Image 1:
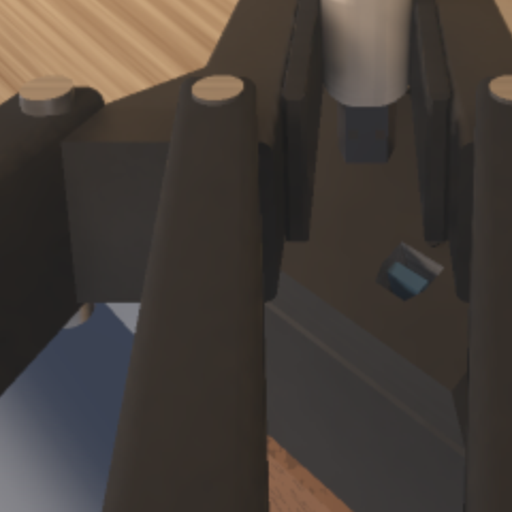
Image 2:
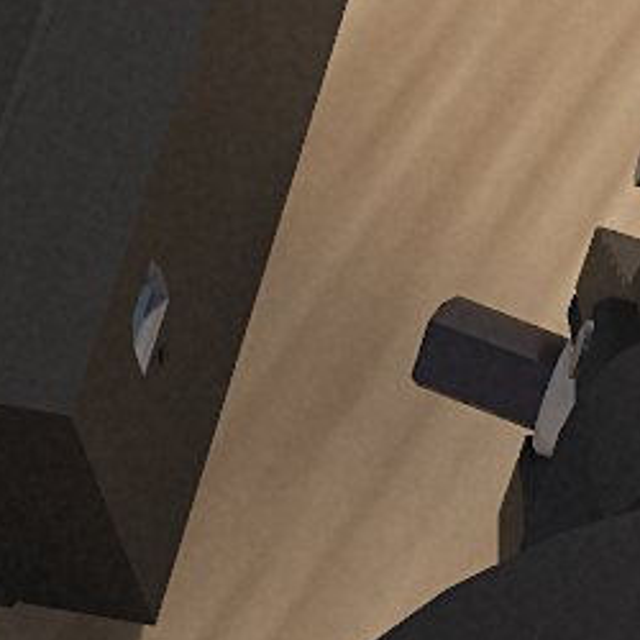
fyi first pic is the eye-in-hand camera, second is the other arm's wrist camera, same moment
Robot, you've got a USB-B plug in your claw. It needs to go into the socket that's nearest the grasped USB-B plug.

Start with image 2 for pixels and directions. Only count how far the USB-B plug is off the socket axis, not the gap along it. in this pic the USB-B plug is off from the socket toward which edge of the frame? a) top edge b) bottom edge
a

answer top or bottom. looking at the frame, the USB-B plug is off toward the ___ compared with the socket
top

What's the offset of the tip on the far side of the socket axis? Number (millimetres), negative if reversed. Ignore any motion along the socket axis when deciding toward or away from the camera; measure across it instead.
1.4

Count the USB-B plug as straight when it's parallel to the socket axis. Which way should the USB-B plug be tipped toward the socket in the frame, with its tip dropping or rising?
dropping

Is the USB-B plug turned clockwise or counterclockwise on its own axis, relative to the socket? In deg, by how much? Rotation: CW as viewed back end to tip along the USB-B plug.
41.9 degrees counterclockwise

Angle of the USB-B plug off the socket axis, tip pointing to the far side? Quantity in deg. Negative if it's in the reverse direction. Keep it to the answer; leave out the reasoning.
1.8
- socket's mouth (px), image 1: [406, 272]
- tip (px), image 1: [366, 143]
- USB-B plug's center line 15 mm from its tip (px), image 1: [366, 64]
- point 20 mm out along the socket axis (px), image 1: [382, 177]
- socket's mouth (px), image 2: [149, 313]
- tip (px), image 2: [430, 341]
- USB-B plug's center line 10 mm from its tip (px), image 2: [534, 382]
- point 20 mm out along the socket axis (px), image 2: [370, 350]
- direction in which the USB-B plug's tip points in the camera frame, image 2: [-0.93, -0.36, 0.07]
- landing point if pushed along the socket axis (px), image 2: [156, 295]
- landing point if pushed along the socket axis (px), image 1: [397, 264]

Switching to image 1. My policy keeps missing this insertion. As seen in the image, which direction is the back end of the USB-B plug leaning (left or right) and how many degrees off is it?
Right, 9.9 degrees

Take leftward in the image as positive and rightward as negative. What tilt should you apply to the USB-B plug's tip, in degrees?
-9.9°
